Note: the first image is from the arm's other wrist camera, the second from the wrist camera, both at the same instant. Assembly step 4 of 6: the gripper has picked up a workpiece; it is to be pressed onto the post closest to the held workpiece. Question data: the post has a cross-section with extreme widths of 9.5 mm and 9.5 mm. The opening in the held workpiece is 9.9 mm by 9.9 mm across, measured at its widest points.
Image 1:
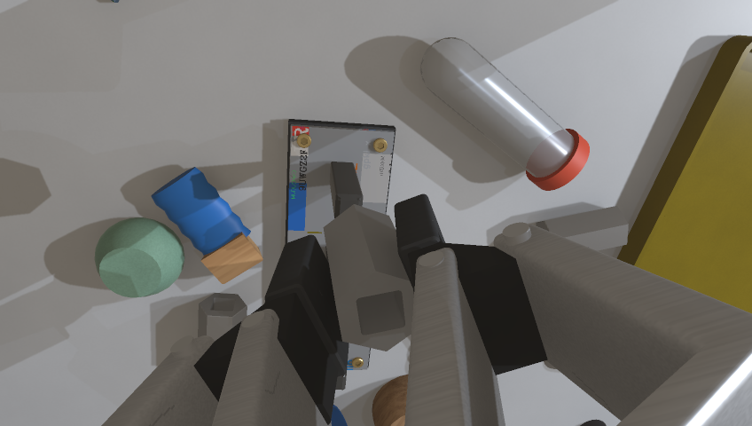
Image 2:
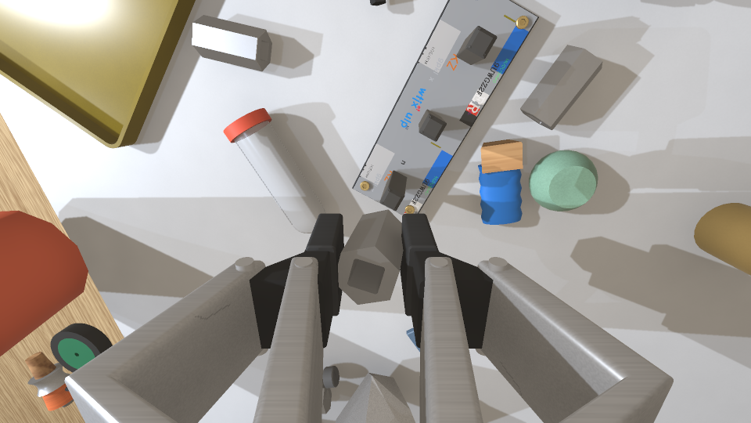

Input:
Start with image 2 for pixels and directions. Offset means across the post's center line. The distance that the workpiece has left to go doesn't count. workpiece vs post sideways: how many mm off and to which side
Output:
1 mm, left
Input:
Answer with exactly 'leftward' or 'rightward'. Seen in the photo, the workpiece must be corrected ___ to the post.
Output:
rightward
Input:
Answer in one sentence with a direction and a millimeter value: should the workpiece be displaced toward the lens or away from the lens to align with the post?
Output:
It should be displaced 4 mm toward the lens.
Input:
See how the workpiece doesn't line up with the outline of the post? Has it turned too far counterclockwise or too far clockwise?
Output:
counterclockwise
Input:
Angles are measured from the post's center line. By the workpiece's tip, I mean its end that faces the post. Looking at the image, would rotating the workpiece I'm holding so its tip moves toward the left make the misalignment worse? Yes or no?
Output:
No
